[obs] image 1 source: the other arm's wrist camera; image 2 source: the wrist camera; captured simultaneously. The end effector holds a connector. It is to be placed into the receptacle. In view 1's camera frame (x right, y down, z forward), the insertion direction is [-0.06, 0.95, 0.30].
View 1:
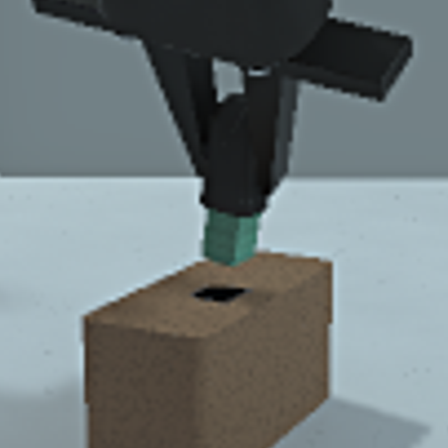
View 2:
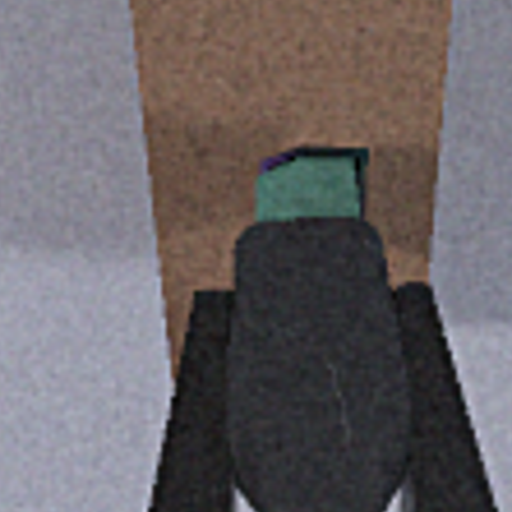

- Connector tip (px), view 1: [226, 257]
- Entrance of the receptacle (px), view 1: [218, 293]
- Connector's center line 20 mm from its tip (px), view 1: [236, 187]
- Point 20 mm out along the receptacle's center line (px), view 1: [218, 221]
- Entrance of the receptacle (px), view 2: [313, 202]
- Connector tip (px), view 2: [305, 210]
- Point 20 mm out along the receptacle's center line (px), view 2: [293, 296]
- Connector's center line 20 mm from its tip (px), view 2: [311, 314]
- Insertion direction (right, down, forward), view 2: [0.12, -0.62, 0.78]
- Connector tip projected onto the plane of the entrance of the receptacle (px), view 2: [313, 171]
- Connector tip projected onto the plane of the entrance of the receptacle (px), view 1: [226, 289]
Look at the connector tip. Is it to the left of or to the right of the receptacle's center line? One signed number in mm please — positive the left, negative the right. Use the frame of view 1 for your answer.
-2.1
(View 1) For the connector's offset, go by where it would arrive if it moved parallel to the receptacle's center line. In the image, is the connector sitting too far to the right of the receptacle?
Yes
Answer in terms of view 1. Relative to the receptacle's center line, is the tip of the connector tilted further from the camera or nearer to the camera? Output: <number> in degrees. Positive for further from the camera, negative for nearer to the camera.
4
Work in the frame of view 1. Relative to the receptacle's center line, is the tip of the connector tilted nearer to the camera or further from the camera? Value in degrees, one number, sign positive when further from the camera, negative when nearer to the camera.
4
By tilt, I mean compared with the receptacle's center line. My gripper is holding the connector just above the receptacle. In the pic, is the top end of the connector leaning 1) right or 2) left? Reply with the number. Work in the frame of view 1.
1
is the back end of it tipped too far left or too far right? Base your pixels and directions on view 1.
right
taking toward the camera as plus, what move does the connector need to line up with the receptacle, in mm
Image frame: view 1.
+3.9 mm
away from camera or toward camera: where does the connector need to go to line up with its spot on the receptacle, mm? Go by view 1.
toward camera, 3.9 mm
